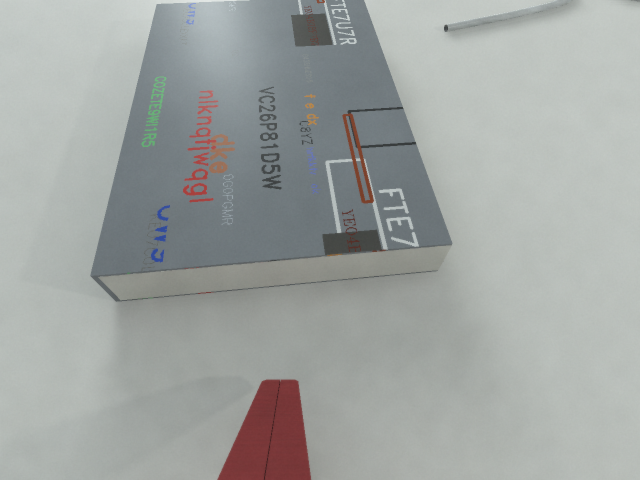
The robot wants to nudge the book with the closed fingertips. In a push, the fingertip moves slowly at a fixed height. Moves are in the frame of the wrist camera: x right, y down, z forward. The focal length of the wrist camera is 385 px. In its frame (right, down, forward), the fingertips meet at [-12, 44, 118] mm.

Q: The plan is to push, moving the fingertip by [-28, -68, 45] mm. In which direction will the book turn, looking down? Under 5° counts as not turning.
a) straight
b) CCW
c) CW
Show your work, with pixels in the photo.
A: The push goes from [280, 384] to [225, 182].
In the photo, it goes mostly up.
The center of mass is at [269, 111].
The push's line passes left of the center of mass.
Pushing up, left of the center of mass, turns it clockwise.
Answer: c

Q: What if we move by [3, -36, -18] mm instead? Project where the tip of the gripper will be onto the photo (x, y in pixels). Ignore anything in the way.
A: [285, 269]

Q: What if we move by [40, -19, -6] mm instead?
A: [417, 326]

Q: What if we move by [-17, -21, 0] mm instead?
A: [224, 316]

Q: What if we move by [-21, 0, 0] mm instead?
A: [212, 384]
